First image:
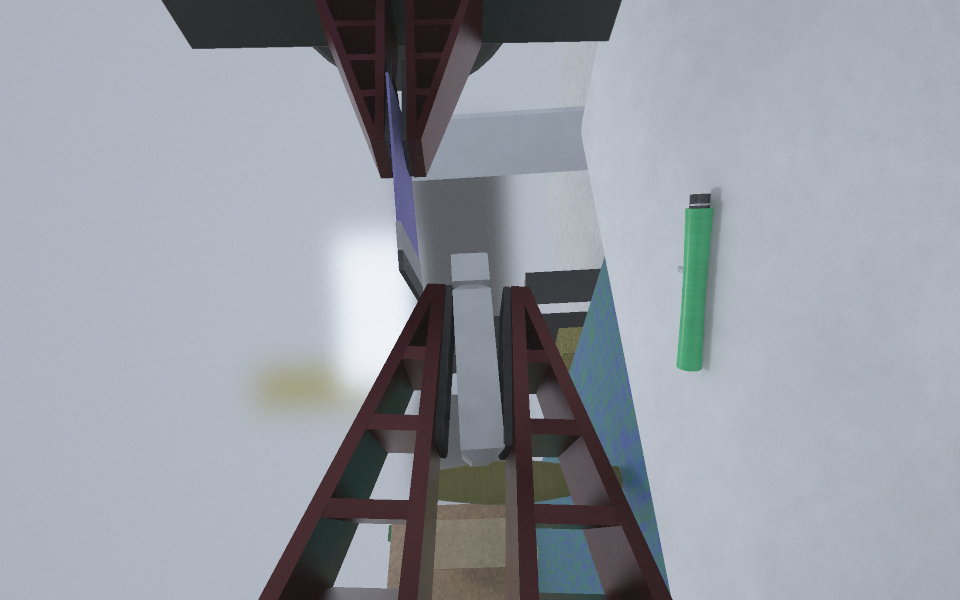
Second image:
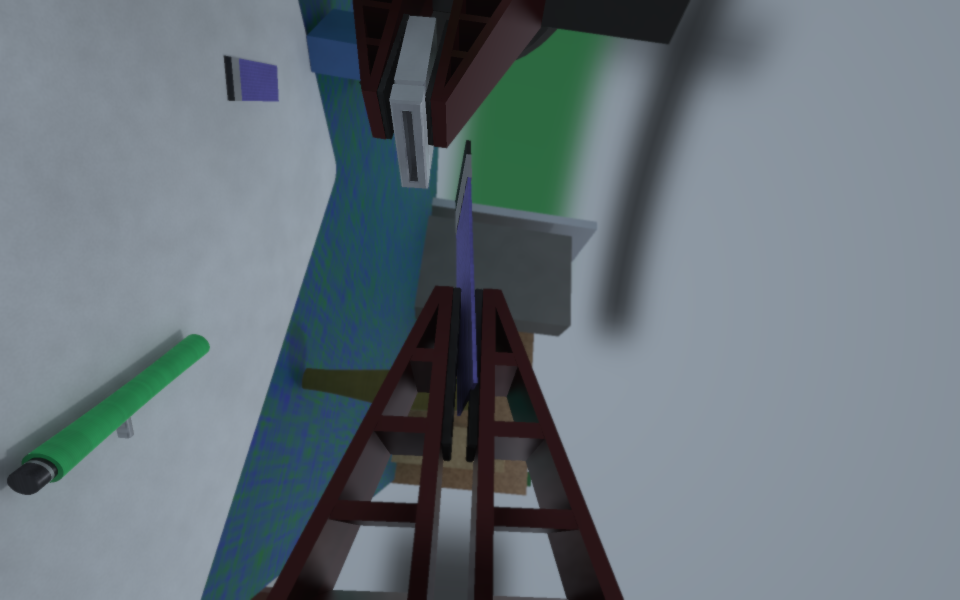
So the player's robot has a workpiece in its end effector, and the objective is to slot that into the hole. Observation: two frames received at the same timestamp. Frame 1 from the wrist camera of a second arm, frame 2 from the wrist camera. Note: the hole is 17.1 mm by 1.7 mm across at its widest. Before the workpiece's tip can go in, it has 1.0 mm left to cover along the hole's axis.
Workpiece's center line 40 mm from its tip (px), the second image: (465, 349)
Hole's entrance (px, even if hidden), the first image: (468, 281)
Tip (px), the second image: (462, 172)
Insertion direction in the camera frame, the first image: [0.07, 0.92, -0.40]
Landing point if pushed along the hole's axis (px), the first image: (412, 293)
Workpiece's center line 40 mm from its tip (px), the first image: (399, 129)
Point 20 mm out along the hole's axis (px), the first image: (462, 191)
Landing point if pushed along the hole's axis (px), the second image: (462, 169)
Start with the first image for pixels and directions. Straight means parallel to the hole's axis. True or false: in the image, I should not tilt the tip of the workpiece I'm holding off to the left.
False
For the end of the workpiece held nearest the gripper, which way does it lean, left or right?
left
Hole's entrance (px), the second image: (410, 150)
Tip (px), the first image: (412, 289)
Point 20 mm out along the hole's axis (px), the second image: (397, 227)
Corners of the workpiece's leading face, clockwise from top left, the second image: (466, 139), (470, 140), (459, 200), (455, 200)
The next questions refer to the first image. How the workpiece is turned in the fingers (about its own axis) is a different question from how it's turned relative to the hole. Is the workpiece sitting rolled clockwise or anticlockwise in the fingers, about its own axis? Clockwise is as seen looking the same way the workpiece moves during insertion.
Clockwise
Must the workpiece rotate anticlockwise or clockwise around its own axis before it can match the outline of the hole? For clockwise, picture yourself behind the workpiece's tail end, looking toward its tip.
Anticlockwise
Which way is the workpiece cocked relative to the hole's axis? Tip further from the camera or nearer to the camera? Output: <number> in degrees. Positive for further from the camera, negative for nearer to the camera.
0
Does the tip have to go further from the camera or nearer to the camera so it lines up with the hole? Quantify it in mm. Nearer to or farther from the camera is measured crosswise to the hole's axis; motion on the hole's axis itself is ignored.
Nearer, 4.5 mm
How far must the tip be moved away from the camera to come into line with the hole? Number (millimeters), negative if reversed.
-4.5
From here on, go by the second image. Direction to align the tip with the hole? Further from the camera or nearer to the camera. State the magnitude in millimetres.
Nearer, 2.6 mm
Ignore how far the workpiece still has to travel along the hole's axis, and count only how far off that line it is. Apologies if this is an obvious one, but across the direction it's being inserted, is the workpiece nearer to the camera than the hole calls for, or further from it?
further
